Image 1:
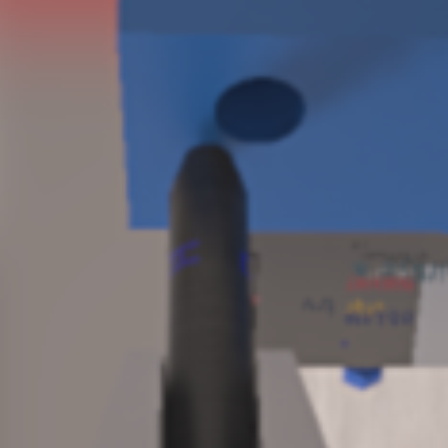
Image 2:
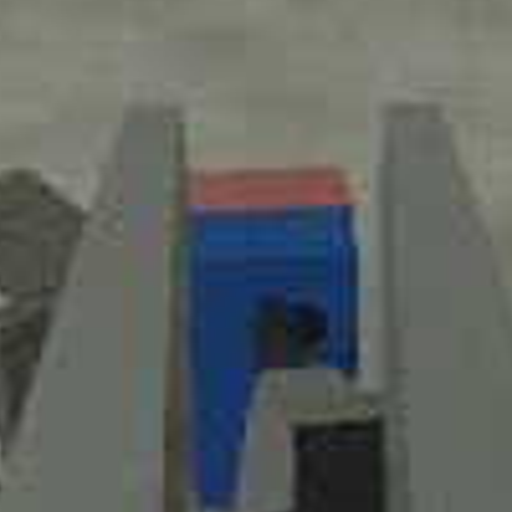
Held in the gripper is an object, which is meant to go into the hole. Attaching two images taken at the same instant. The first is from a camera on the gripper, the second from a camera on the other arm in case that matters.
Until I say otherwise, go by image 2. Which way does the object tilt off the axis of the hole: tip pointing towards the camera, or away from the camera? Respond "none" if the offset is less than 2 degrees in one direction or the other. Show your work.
If it were straight, the object would be seen about 33° from end-on
It's seen about 32° from end-on
Its back end leans 33 - 32 = 1° towards the camera, so its tip points away from the camera
Final answer: none
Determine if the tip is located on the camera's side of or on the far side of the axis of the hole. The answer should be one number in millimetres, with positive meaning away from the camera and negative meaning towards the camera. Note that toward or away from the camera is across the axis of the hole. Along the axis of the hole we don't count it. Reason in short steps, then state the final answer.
Image 2: tip at [271, 309], hole at [300, 327]
Image 1: tip at [208, 161], hole at [259, 111]
Let g be the gap along the axis, d the offset away from image 2's camera, and s the offset to the right in image 2
s ≈ -5.3 mm
In image 2 it looks -4.4 mm out along the axis: 0.55 g + 0.83 d + 0.01 s = -4.4
In image 1 it looks 5.7 mm out along the axis: 0.71 g - 0.02 d - 0.71 s = 5.7
Solving: g = 2.5 mm, d = -6.9 mm
Final answer: -6.9
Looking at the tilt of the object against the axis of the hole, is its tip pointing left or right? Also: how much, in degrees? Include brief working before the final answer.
Tip at [271, 309]
20 mm back along its center line: [281, 364]
If it were straight, that would be at [279, 365]
The difference has a component of 1.8 px right
At about 5.23 px/mm, that's 1.8 / 5.23 = 0.3 mm
Its back end leans asin(0.3 / 20) = 1° that way, so its tip points left
Final answer: left, 1 degree
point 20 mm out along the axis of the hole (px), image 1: [266, 239]
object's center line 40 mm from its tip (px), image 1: [210, 435]
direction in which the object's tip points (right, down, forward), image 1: [-0.02, -0.86, 0.50]
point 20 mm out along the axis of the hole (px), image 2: [310, 382]
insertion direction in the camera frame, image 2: [-0.11, -0.48, 0.87]
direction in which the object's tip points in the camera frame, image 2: [-0.12, -0.47, 0.87]
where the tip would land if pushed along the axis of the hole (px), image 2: [270, 302]
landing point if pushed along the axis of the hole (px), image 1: [208, 146]
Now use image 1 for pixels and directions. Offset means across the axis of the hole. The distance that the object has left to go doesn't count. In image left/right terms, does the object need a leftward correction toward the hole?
No
